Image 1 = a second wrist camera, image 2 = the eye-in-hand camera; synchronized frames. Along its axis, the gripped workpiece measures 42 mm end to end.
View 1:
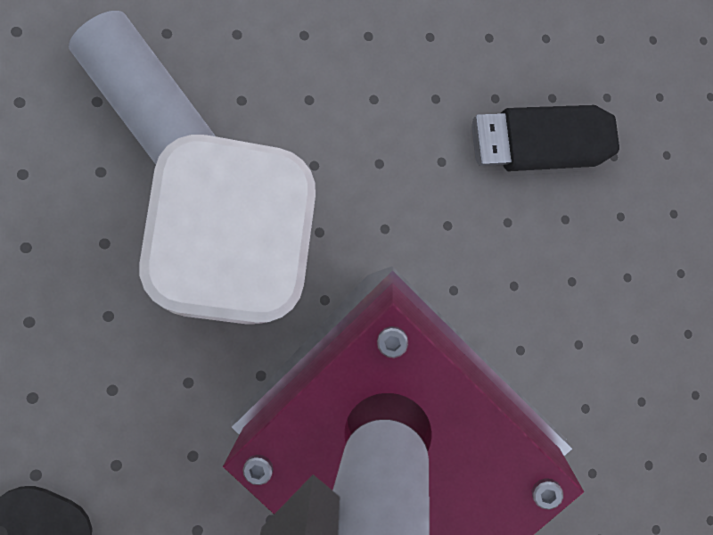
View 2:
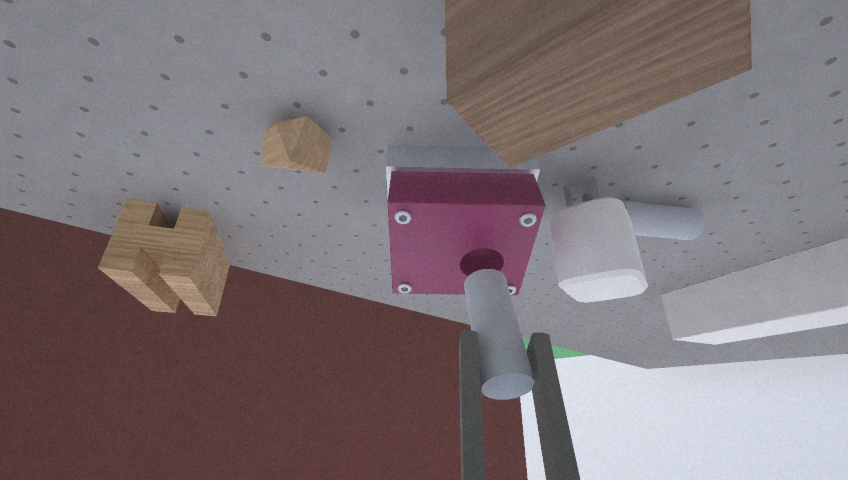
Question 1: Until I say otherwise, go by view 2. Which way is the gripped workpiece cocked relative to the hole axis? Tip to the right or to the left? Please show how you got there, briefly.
Tip at (485, 283)
30 mm back along its center line: (500, 352)
If it were straight, that would be at (495, 353)
The difference has a component of 4.9 px to the right
At about 3.1 px/mm, that's 4.9 / 3.1 = 1.6 mm
Its back end leans asin(1.6 / 30) = 3° that way, so its tip points to the left
=> left

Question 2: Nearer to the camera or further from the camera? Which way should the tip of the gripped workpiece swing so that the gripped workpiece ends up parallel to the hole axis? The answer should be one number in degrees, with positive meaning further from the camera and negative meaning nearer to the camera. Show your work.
If it were straight, the gripped workpiece would be seen about 50° from end-on
It's seen about 49° from end-on
Its back end leans 50 - 49 = 1° nearer to the camera, so its tip points further from the camera
=> -1
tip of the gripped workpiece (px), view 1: (385, 460)
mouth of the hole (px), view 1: (387, 434)
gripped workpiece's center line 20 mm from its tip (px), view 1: (378, 515)
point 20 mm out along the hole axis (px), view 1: (387, 482)
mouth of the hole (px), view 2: (481, 264)
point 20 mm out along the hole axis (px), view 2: (487, 303)
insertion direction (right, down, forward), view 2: [0.00, -0.68, 0.74]
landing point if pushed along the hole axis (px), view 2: (481, 263)
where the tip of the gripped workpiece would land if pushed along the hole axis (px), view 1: (386, 436)
